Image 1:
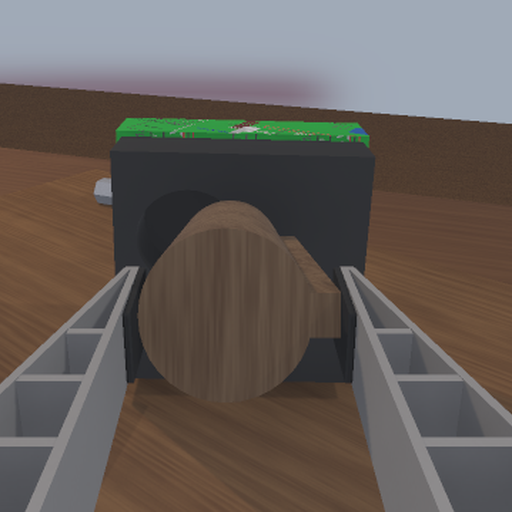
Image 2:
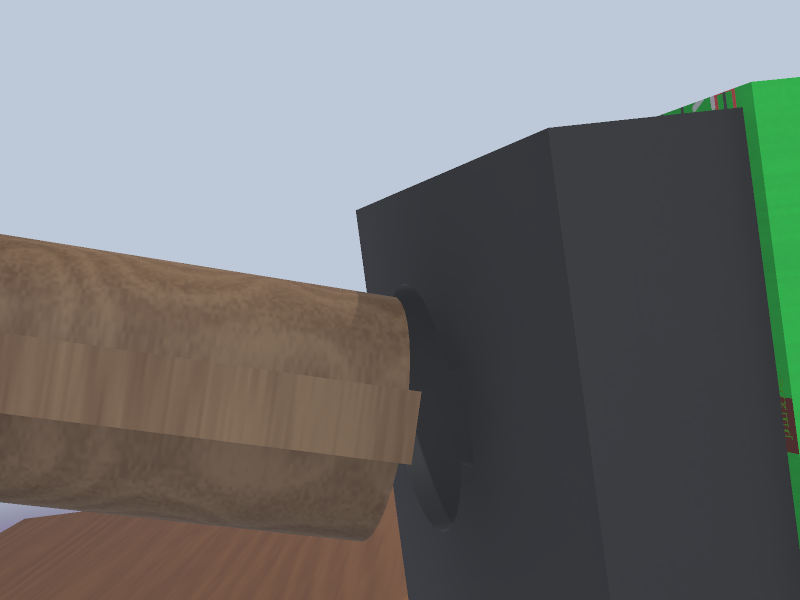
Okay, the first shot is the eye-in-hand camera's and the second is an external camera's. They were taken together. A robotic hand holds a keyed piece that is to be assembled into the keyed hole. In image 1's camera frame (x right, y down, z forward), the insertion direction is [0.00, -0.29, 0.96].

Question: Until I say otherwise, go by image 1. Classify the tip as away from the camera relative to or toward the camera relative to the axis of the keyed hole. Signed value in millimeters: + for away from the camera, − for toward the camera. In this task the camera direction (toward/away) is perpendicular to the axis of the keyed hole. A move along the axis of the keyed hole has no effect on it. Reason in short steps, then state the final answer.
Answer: Image 1: tip at [230, 249], keyed hole at [188, 239]
Image 2: tip at [374, 417], keyed hole at [421, 407]
Let g be the gap along the axis, d the offset away from image 1's camera, and s the offset to the right in image 1
s ≈ 17.6 mm
In image 1 it looks 0.6 mm out along the axis: 0.41 g + 0.91 d - 0.08 s = 0.6
In image 2 it looks 7.7 mm out along the axis: 0.97 g + 0.05 d - 0.24 s = 7.7
Solving: g = 12.5 mm, d = -3.4 mm
So: -3.4
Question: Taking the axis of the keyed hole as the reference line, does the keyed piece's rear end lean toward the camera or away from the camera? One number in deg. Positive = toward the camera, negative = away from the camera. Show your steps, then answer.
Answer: If it were straight, the keyed piece would be seen about 25° from end-on
It's seen about 8° from end-on
Its rear end leans 25 - 8 = 17° toward the camera, so its tip points away from the camera
So: 17
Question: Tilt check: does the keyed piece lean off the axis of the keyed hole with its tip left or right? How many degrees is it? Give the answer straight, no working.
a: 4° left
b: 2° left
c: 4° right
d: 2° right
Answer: d
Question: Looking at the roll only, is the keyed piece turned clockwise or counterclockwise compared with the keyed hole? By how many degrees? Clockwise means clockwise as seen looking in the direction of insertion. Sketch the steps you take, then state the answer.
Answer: Across its tip, its midline runs from [173, 249] to [286, 249]
Matched to the keyed hole, that would run from [173, 247] to [286, 250]
So it's rolled about 1° counterclockwise
So: 1° counterclockwise
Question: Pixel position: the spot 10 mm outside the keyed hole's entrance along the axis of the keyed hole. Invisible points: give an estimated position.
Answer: [186, 249]
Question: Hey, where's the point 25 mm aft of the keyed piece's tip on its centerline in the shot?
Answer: [229, 258]
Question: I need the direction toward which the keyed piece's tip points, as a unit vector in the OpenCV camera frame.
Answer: [-0.01, -0.01, 1.00]
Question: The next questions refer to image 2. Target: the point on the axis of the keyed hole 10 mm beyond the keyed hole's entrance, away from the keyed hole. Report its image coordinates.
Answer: [367, 416]
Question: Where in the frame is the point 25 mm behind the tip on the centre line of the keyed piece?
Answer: [221, 396]
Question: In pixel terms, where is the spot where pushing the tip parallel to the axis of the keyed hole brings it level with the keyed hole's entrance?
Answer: [447, 405]
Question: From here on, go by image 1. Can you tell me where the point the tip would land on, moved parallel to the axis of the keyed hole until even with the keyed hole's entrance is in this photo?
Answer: [230, 236]
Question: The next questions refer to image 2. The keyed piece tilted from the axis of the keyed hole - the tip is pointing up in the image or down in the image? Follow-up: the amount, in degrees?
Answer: 16° down
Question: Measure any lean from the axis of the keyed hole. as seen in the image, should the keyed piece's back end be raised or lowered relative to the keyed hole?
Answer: it should be lowered.
